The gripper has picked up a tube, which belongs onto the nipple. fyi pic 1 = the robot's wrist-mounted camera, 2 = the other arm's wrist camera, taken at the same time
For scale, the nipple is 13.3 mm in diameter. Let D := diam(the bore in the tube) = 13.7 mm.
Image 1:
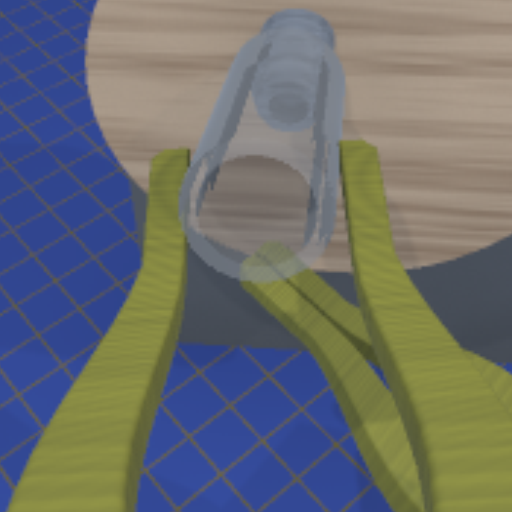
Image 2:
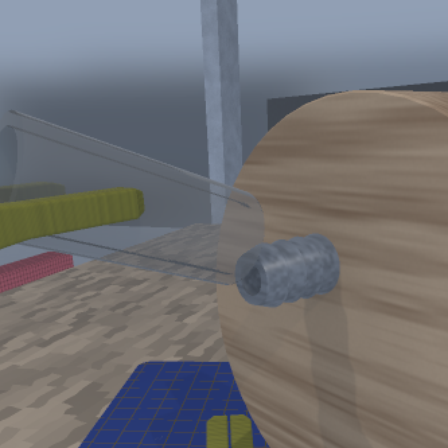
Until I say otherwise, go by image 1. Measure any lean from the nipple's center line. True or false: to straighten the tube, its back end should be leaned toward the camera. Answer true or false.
false

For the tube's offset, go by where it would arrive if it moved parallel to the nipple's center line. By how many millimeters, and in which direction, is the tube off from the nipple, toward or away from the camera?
8.6 mm toward the camera

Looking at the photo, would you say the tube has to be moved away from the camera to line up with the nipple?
Yes
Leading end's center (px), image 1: (287, 82)
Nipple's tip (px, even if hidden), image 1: (288, 108)
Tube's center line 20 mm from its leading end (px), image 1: (275, 133)
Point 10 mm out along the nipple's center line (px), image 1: (282, 151)
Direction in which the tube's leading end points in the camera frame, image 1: [0.07, -0.26, 0.96]
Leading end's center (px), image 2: (233, 238)
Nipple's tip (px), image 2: (250, 279)
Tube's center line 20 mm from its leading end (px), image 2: (140, 213)
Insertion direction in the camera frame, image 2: [0.79, -0.24, 0.57]
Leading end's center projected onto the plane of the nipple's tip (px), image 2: (250, 235)
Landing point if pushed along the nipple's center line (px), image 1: (289, 66)

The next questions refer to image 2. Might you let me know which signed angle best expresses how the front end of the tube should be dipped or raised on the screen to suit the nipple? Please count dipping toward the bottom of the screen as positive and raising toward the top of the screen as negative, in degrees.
-19°

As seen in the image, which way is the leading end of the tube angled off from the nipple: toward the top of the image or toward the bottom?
bottom
